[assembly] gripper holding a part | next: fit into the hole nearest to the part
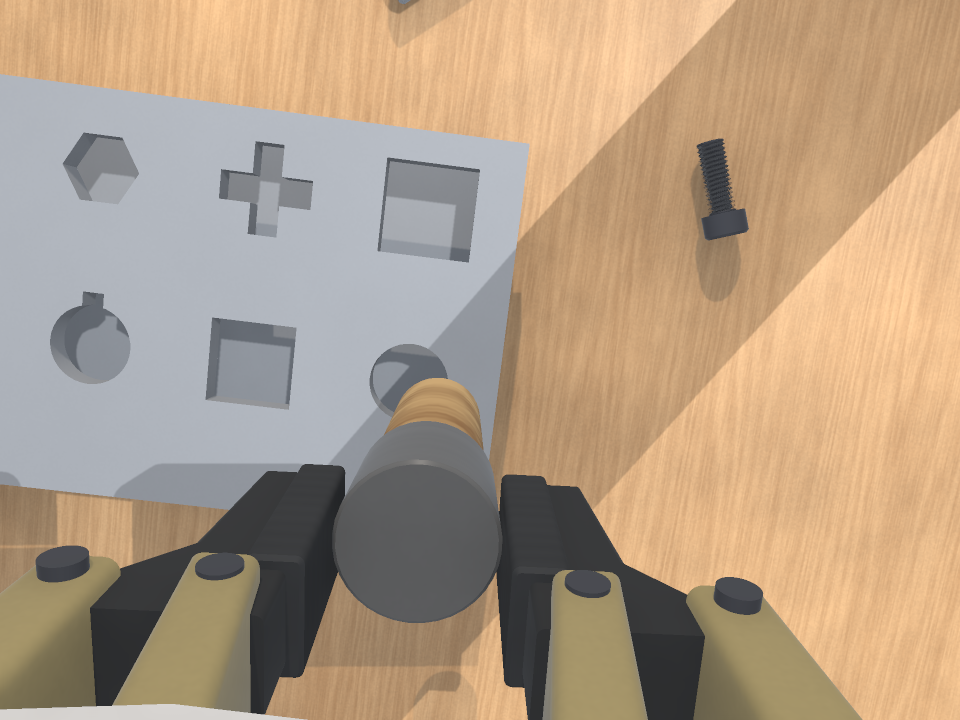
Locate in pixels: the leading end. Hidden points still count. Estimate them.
(438, 417)
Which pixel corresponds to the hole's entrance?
(408, 382)
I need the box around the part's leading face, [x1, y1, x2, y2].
[404, 385, 471, 450]
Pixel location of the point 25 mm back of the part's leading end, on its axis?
(433, 443)
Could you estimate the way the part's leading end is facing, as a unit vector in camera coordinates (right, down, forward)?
[-0.02, -0.13, 0.99]
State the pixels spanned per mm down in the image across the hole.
3.7
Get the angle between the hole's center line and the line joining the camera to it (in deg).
10 deg
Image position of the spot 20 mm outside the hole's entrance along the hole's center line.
(402, 395)
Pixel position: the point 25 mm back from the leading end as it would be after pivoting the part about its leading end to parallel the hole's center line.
(433, 442)
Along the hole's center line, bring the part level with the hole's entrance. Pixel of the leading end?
(441, 398)
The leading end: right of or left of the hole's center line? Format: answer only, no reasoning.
Right
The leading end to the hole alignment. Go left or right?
Left
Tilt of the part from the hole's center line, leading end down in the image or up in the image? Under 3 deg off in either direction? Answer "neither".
neither
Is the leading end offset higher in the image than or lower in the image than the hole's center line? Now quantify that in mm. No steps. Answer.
Lower, 4 mm
